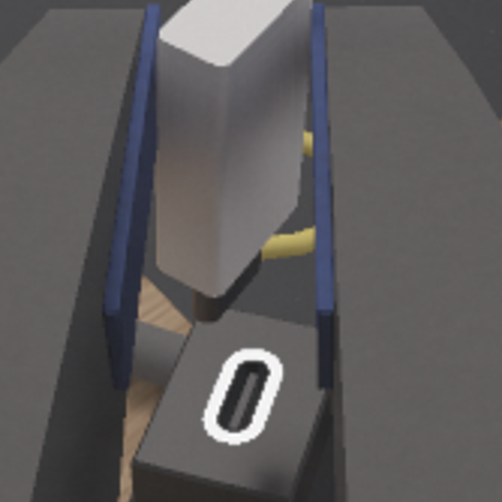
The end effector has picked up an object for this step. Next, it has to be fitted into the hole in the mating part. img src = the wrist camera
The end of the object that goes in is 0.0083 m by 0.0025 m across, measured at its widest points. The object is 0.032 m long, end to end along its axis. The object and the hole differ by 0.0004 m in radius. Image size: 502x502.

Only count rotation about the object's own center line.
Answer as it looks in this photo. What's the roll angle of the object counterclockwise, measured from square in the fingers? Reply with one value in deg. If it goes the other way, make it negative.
-31

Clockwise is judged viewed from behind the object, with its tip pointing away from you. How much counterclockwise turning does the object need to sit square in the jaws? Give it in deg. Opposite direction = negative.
31

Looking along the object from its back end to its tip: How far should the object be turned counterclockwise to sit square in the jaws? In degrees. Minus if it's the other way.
31
